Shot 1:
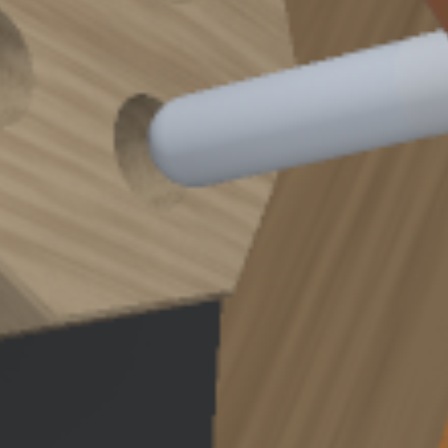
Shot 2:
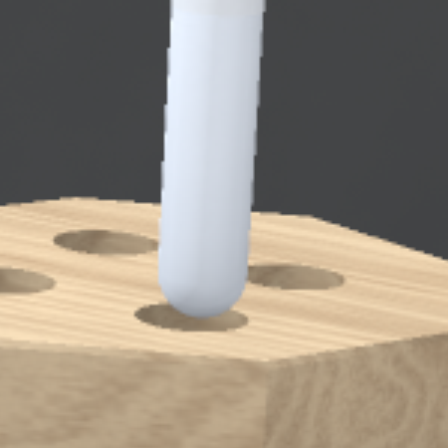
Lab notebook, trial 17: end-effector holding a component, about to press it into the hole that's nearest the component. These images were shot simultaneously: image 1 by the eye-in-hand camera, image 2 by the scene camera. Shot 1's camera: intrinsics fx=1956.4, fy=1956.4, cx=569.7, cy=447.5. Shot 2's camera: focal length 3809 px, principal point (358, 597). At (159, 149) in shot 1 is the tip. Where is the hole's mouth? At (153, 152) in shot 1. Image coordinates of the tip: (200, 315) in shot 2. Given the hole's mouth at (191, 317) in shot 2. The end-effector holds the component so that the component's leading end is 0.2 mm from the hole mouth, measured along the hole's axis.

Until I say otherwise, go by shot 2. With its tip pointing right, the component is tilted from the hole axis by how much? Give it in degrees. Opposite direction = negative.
0
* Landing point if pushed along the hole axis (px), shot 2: (200, 317)
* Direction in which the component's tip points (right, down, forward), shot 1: [-0.88, 0.11, 0.47]
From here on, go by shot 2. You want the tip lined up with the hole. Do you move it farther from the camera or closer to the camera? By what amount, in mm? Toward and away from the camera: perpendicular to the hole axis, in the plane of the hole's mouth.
Closer, 0.1 mm
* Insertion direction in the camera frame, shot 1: [-0.88, 0.11, 0.47]
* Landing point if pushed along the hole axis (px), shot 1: (158, 150)
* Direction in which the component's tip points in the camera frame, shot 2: [-0.07, 0.95, 0.31]
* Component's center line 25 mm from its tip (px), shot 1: (387, 95)
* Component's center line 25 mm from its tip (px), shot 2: (215, 47)
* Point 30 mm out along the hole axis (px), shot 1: (431, 87)
